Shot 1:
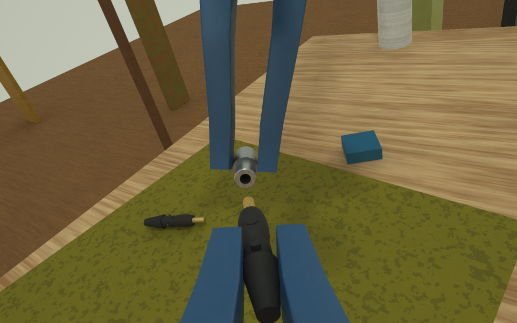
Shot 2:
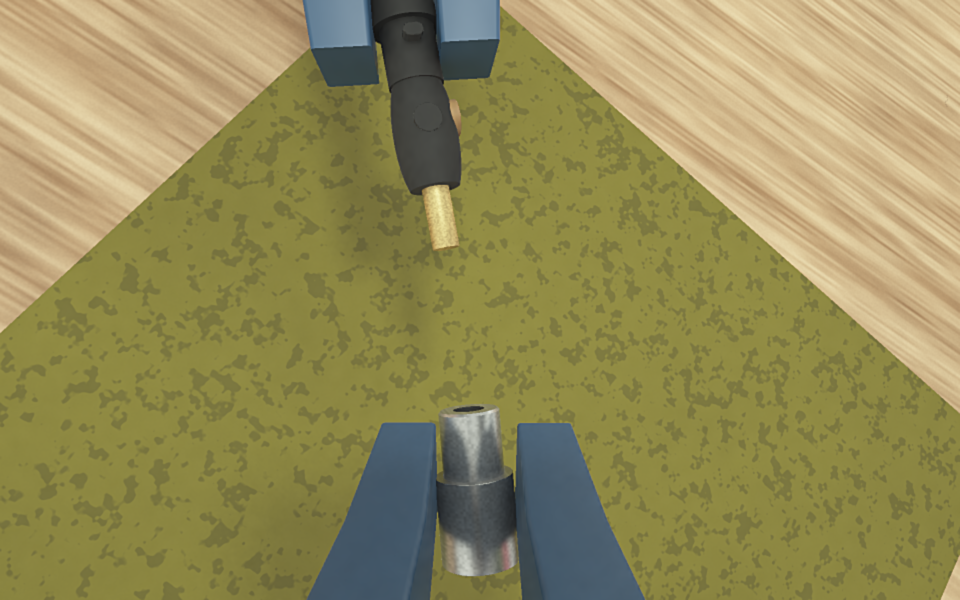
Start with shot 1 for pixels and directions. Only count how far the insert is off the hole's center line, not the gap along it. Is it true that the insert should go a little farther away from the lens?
Yes
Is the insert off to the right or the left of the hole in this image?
The right
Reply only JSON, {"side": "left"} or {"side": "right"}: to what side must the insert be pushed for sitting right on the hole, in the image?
{"side": "left"}
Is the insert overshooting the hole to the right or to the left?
right
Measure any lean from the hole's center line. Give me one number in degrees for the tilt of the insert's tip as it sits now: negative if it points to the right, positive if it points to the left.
+6°
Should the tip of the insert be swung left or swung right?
It should be swung right.
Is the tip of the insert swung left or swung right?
It's swung left.
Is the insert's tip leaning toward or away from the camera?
It's leaning toward the camera.
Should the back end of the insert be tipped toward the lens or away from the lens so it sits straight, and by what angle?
Toward the lens, 3°
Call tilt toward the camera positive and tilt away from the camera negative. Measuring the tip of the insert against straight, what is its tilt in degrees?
+3°
